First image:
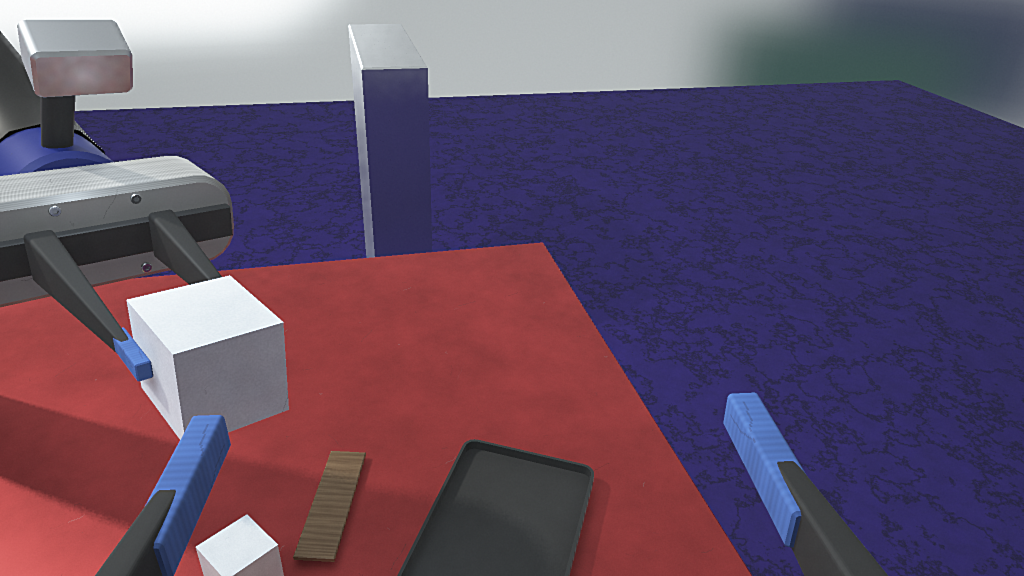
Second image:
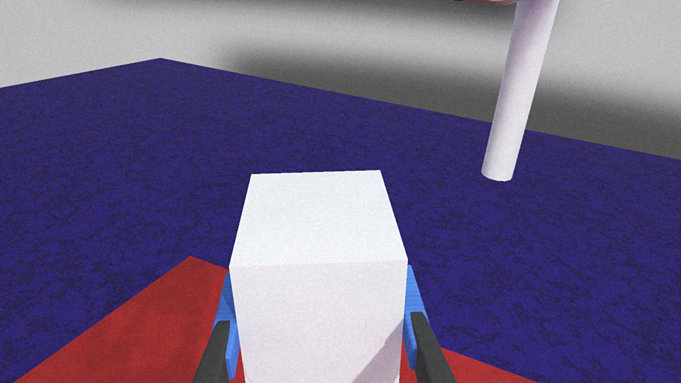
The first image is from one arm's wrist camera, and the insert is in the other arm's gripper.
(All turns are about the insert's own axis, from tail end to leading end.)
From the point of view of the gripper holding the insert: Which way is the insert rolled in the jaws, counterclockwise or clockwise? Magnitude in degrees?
0°
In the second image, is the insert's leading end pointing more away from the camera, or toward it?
Away
